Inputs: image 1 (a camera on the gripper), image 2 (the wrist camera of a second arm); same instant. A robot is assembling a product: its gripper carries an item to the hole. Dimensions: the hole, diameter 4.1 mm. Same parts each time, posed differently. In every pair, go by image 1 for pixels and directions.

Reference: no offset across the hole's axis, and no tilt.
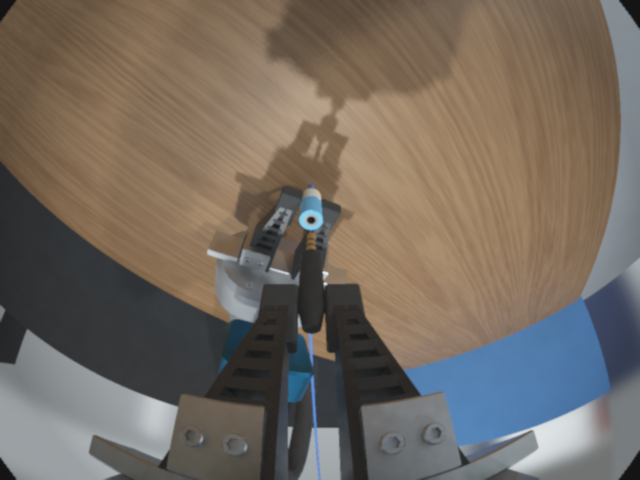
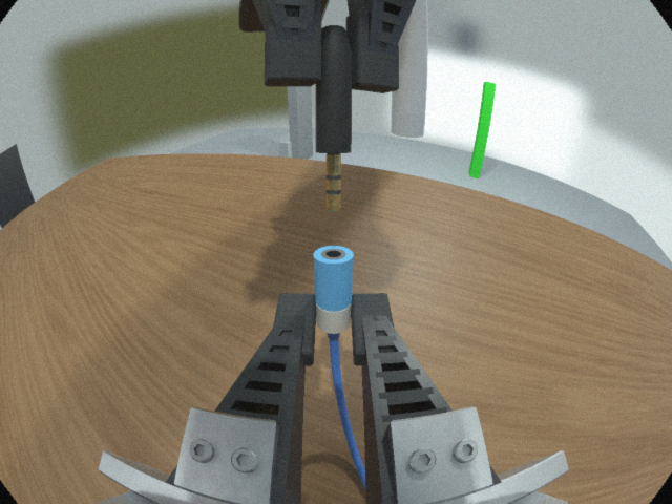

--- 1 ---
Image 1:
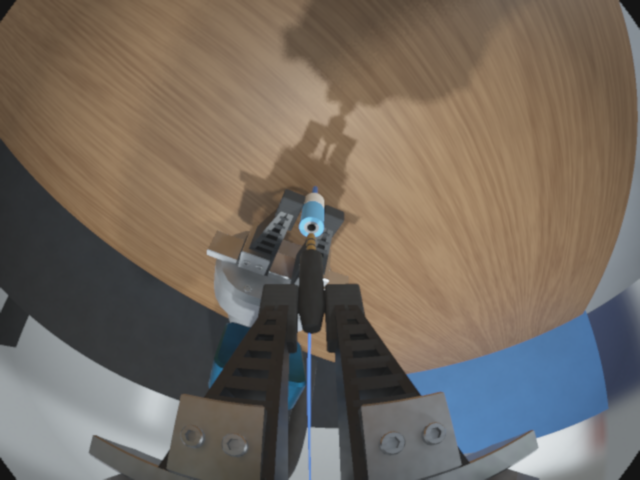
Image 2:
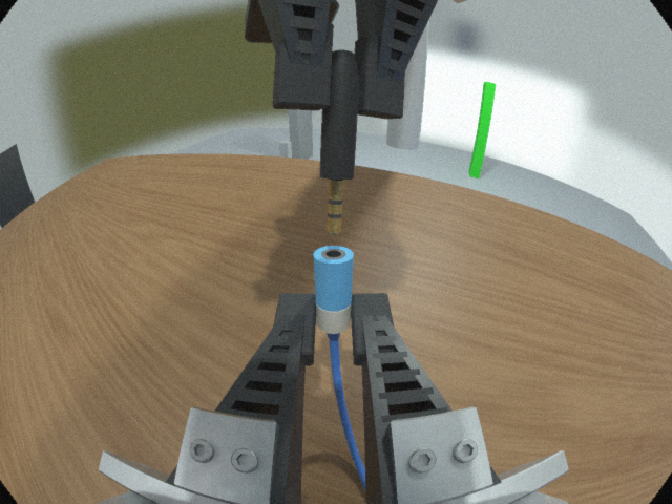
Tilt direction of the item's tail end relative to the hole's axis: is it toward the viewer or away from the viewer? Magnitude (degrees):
Toward, 1°

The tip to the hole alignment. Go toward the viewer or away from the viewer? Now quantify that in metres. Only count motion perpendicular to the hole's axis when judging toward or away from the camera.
Away, 0.0001 m

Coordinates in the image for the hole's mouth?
(311, 227)

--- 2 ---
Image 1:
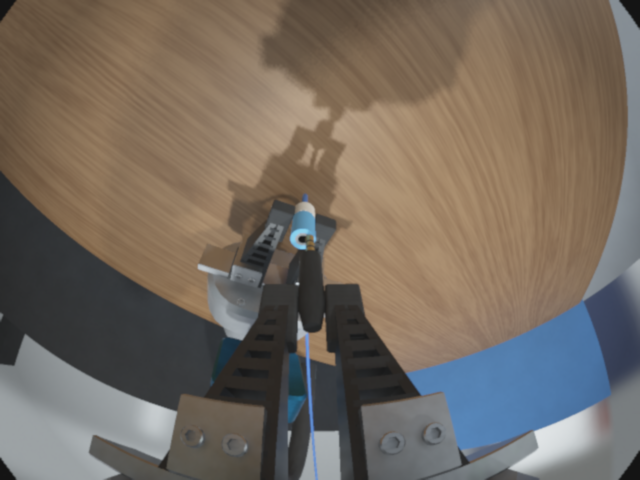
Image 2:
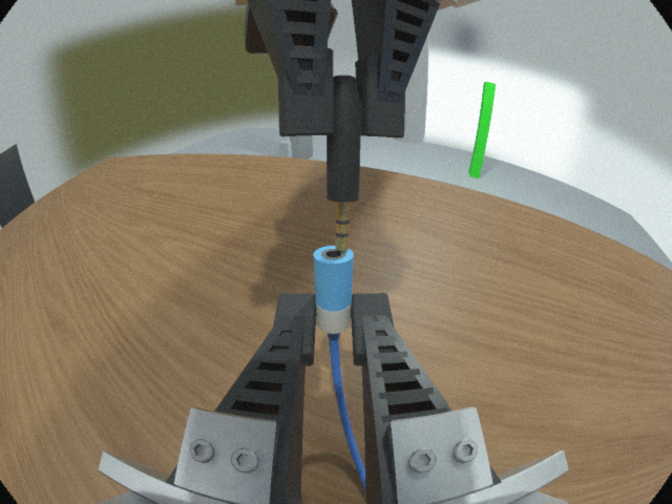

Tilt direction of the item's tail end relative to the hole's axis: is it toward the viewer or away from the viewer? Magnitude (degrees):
Toward, 2°

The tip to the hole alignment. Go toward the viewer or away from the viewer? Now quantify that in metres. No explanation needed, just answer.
Away, 0.0012 m

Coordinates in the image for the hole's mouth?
(302, 239)

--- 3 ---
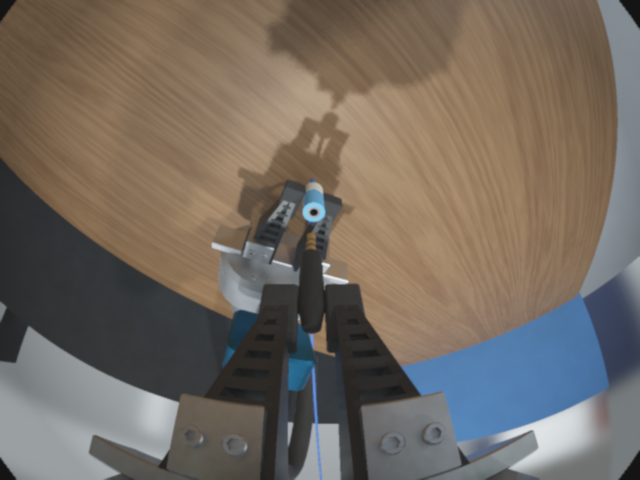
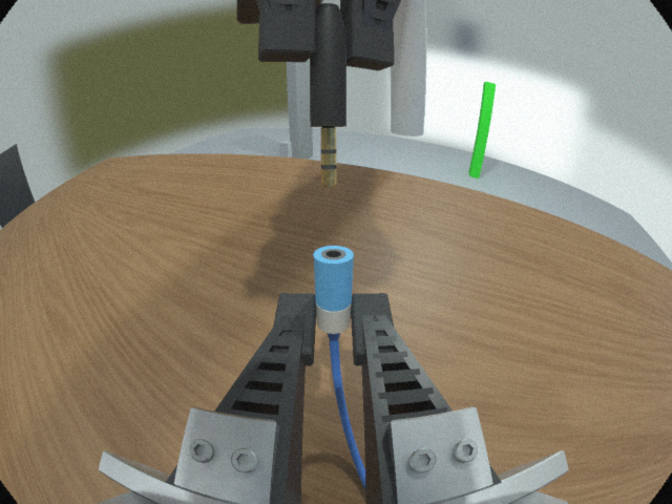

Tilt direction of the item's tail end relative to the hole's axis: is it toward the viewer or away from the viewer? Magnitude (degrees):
Toward, 1°

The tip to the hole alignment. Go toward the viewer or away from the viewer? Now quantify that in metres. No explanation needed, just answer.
Toward, 0.0004 m

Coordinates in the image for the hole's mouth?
(313, 212)

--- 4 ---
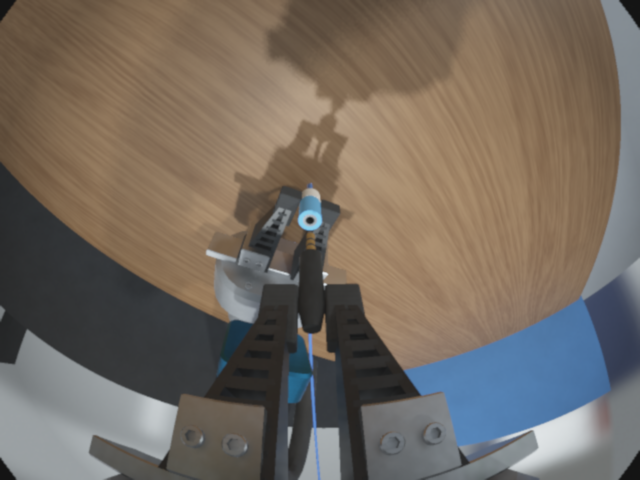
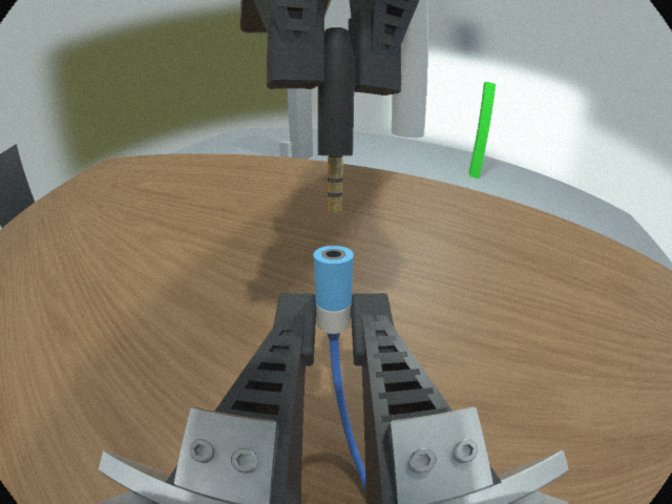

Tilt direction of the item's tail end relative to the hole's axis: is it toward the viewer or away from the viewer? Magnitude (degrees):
0°

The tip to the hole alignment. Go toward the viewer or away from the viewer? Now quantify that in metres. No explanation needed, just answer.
0.0000 m

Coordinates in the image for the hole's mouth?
(310, 220)
